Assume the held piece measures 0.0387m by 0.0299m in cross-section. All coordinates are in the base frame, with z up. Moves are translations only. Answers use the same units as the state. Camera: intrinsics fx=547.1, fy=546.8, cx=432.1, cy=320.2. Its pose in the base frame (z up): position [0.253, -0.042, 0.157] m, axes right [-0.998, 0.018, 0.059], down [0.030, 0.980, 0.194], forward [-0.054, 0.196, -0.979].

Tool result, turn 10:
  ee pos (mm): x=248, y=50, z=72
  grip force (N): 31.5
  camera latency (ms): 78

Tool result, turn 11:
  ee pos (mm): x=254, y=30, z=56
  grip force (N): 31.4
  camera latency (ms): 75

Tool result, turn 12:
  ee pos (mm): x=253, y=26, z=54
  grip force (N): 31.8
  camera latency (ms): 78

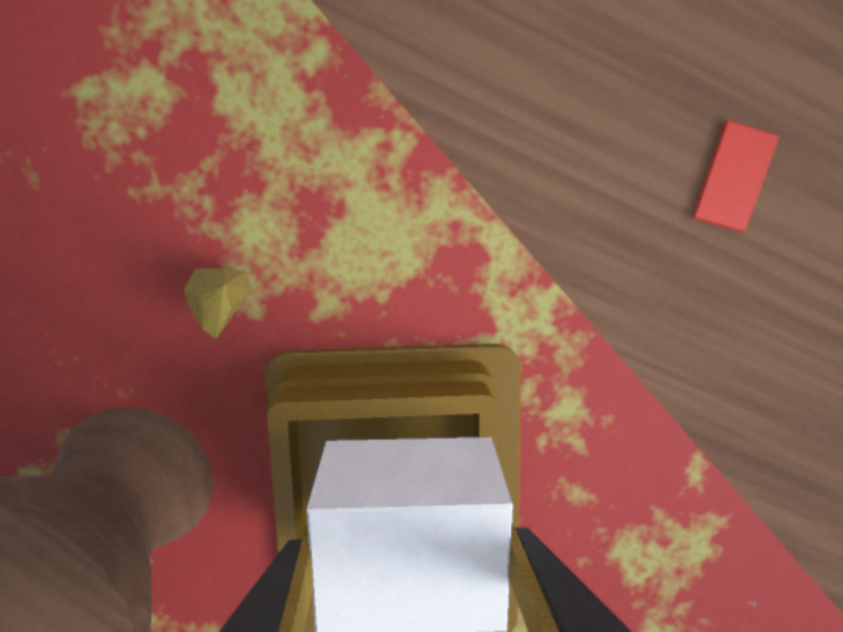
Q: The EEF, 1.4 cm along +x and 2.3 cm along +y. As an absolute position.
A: x=267, y=49, z=54
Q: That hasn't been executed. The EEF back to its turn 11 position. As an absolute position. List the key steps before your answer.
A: Now at x=253, y=26, z=54
Move by x=1, y=4, z=2
x: 253 + 1 = 254
y: 26 + 4 = 30
z: 54 + 2 = 56
=> x=254, y=30, z=56
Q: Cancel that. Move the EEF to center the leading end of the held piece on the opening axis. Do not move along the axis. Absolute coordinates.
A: x=259, y=27, z=54
